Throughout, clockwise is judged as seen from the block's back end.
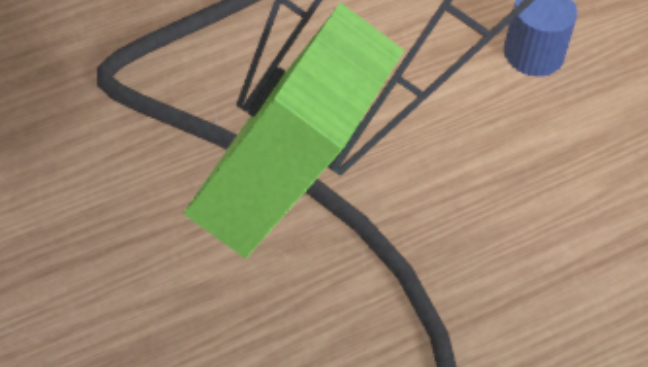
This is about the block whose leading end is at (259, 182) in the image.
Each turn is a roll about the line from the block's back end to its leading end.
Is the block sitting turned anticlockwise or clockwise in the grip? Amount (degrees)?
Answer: anticlockwise, 3°
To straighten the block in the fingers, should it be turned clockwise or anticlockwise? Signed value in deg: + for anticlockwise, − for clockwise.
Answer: -3
